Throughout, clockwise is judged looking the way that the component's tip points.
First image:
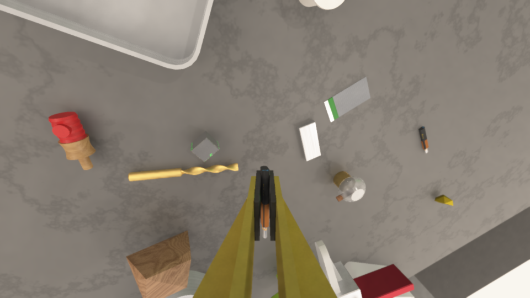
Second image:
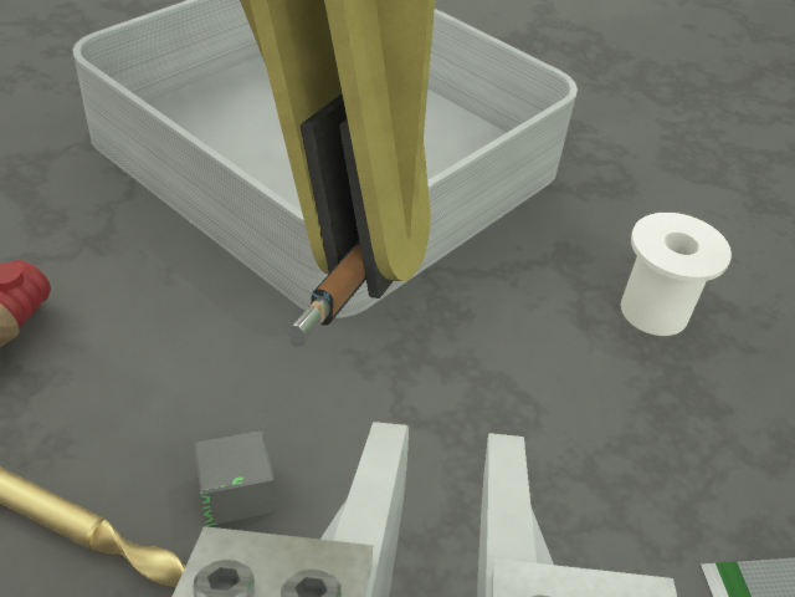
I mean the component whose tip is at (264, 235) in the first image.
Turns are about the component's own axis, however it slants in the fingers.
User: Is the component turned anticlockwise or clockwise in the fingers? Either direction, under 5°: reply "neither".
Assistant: anticlockwise
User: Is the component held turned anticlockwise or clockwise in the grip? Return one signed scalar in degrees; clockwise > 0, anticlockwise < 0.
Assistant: -17
